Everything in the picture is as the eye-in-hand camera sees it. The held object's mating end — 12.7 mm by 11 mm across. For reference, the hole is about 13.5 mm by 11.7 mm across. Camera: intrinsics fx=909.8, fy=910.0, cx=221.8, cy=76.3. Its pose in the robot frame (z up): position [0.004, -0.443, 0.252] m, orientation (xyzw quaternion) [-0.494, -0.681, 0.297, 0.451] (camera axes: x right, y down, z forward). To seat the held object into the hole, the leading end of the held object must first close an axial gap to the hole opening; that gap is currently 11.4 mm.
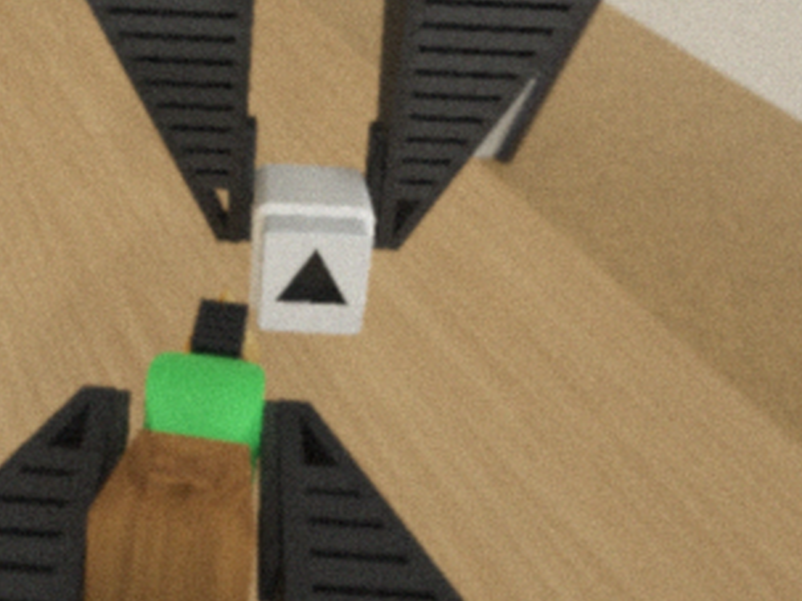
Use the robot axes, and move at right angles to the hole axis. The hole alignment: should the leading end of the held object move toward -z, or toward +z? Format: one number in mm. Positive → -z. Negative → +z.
-4.8
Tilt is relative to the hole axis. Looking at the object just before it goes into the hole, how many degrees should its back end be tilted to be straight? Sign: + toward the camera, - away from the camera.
-5°
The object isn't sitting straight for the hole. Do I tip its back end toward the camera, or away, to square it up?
Away
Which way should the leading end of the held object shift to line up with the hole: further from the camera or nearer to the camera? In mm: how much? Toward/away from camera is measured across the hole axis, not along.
further, 1.0 mm
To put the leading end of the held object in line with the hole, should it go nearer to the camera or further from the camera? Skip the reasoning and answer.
further
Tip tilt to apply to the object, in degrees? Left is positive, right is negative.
+5°
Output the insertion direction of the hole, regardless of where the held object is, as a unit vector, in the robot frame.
[-1.00, -0.06, -0.06]
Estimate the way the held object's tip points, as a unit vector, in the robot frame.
[-0.99, 0.06, -0.11]
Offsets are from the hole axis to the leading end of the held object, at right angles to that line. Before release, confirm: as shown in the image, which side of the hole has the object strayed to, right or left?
Left
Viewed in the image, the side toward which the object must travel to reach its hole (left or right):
Right
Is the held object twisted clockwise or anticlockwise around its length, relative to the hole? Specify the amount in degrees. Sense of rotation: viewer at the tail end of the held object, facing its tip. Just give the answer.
clockwise, 1°
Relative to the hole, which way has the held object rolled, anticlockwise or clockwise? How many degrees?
clockwise, 1°
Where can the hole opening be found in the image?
(313, 285)
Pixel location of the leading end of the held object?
(225, 323)
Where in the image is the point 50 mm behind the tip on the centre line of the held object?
(173, 564)
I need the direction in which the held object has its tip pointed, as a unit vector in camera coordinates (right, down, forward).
[0.12, -0.29, 0.95]
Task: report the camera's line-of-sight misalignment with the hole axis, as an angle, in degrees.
35°
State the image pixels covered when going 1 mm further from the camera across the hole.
4.8
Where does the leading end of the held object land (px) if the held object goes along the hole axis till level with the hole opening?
(226, 283)
